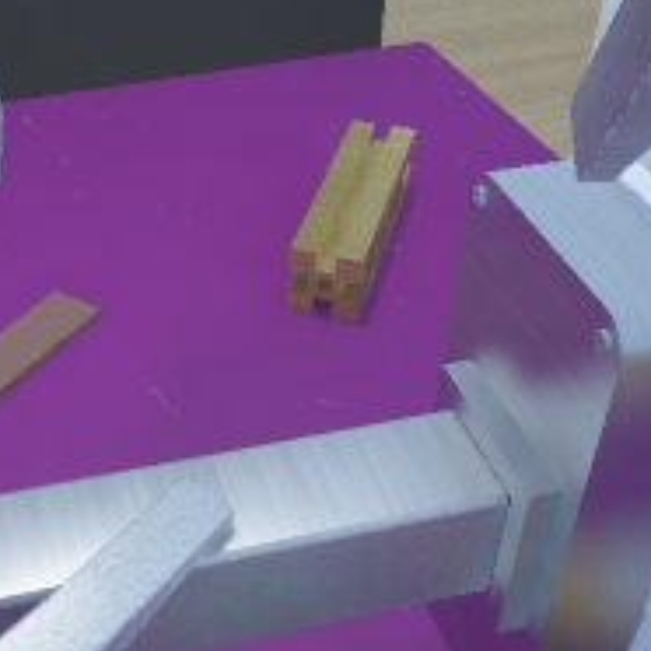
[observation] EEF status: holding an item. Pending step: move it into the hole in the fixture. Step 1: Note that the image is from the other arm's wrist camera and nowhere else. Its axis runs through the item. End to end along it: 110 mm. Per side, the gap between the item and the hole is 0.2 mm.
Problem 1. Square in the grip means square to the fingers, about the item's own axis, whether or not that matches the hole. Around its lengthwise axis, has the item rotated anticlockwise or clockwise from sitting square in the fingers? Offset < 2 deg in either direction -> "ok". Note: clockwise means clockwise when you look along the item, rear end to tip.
Anticlockwise
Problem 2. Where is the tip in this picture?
[468, 498]
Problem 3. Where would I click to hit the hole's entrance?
[469, 498]
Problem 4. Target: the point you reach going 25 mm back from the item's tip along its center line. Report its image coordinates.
[363, 520]
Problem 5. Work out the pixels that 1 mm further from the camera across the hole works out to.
1.7
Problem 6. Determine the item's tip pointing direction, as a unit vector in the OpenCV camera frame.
[0.96, -0.17, 0.22]
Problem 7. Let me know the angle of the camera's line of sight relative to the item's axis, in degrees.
67
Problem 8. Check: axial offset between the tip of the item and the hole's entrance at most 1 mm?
Yes
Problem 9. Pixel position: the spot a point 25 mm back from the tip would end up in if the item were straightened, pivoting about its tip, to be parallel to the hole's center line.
[363, 520]
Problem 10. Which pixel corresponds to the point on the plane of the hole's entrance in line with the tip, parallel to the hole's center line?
[469, 498]
